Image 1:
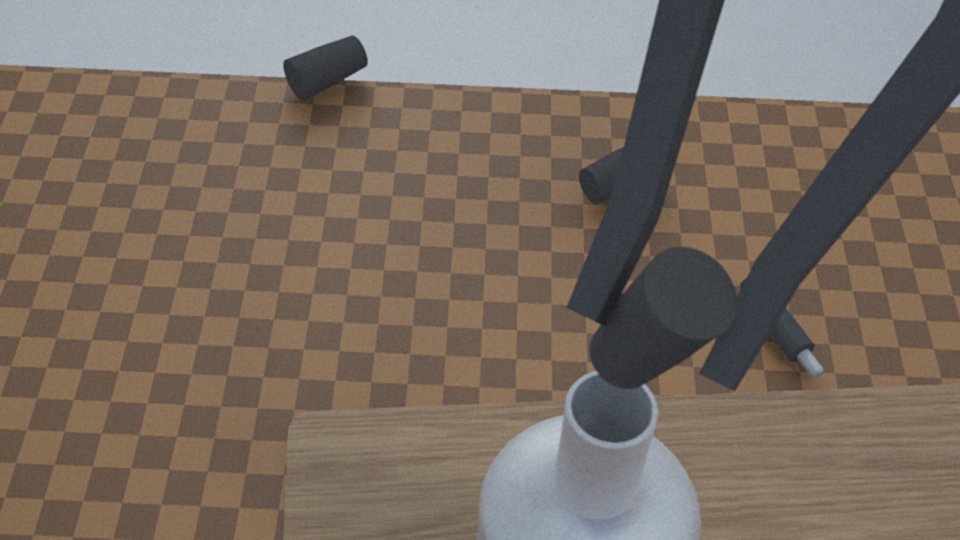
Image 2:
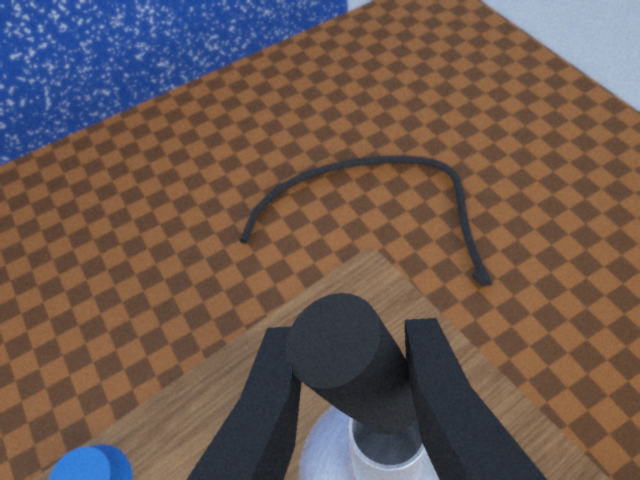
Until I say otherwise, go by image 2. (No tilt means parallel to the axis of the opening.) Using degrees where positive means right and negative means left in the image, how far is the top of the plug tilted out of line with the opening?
-20°
